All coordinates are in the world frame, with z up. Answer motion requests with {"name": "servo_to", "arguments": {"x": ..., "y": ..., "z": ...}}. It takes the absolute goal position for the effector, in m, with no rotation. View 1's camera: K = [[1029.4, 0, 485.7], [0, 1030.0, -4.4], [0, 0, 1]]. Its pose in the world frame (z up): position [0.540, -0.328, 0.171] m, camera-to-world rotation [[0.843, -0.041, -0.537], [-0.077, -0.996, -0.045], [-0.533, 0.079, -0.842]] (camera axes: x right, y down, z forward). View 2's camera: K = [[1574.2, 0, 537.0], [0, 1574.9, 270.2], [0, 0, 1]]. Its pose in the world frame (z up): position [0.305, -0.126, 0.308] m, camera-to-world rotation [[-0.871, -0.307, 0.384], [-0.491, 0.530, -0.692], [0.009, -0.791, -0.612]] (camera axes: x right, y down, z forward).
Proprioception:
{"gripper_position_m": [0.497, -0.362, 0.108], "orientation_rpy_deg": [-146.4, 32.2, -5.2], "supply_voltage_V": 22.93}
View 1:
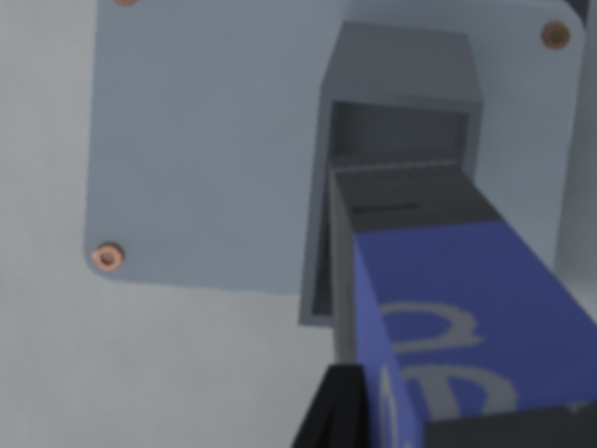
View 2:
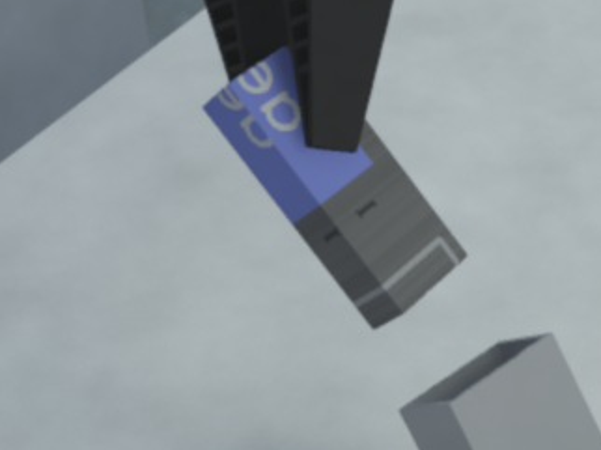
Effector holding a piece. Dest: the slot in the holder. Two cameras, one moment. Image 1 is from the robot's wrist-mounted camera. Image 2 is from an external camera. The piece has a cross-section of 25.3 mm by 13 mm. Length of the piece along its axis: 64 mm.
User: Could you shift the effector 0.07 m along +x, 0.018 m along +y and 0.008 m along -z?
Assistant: {"name": "servo_to", "arguments": {"x": 0.567, "y": -0.344, "z": 0.100}}
